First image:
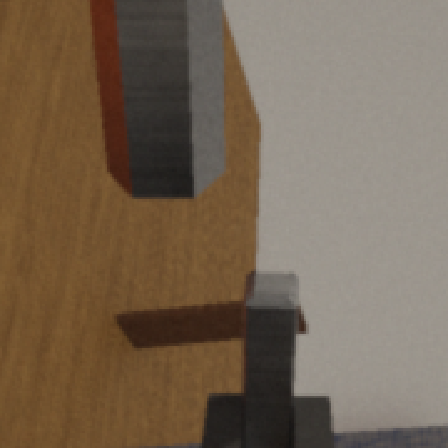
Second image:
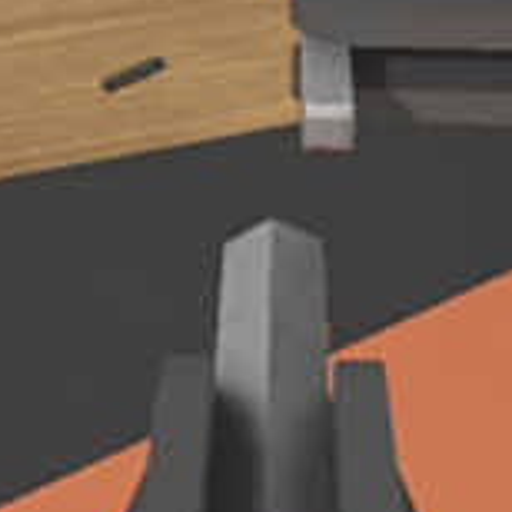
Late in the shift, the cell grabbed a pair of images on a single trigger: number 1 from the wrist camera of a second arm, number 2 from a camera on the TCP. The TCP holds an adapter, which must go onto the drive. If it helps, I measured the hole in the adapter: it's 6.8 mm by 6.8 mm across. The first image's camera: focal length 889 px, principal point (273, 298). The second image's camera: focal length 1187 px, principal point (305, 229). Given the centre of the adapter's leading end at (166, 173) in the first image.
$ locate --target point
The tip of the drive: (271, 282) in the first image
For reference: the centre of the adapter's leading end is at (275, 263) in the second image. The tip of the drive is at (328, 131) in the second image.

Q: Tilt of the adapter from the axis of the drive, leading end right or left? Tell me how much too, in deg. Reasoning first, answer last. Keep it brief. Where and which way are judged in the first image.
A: Leading end at (166, 173)
10 mm back along its center line: (161, 93)
If it were straight, that would be at (161, 93)
The difference has a component of 0.0 px left
At about 9.24 px/mm, that's 0.0 / 9.24 = 0.0 mm
Its rear end leans asin(0.0 / 10) = 0° that way
=> 0 degrees
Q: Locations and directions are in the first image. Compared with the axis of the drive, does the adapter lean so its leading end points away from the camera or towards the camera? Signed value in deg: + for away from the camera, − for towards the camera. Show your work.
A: If it were straight, the adapter would be seen about 60° from end-on
It's seen about 60° from end-on
Its rear end leans 60 - 60 = 0°
=> 0
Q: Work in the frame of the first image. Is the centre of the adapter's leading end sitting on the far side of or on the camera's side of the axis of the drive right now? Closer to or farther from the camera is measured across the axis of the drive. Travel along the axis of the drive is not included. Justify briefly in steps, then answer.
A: The first image: leading end at (166, 173), drive at (271, 282)
The second image: leading end at (275, 263), drive at (328, 131)
Let g be the gap along the axis, d the offset away from the first image's camera, and s the offset to the right in the first image
s ≈ -12.0 mm
In the first image it looks 12.3 mm out along the axis: 0.8 g + 0.6 d + 0.04 s = 12.3
In the second image it looks -7.4 mm across the axis (right is positive): -1.0 d - 0.02 s = -7.4
Solving: g = 10.2 mm, d = 7.6 mm
=> Far side
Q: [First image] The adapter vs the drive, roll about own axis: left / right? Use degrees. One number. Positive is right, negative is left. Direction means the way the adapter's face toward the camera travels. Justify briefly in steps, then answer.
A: Across its leading end, its midline runs from (111, 173) to (221, 173)
Matched to the drive, that would run from (111, 171) to (221, 176)
So it's rolled about 5° right
=> 5
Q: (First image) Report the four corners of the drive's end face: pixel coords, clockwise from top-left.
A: (251, 268), (294, 270), (293, 297), (248, 295)
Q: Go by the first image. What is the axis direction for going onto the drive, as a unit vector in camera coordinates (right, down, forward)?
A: [-0.02, 0.79, 0.62]
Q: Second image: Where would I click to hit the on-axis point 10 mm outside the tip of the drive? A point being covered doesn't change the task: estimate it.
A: (330, 174)
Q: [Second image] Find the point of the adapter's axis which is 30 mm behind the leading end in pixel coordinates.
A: (273, 436)
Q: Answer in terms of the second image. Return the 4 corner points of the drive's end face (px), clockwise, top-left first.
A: (308, 112), (350, 113), (348, 150), (306, 149)
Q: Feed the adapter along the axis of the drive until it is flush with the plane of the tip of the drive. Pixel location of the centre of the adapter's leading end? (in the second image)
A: (276, 216)
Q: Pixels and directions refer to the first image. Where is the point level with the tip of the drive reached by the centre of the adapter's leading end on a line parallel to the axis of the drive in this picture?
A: (170, 247)
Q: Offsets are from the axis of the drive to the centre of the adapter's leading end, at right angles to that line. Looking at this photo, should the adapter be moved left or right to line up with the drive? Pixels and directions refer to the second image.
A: It should be moved right.
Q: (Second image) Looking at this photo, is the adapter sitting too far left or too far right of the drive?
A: It's sitting too far left.
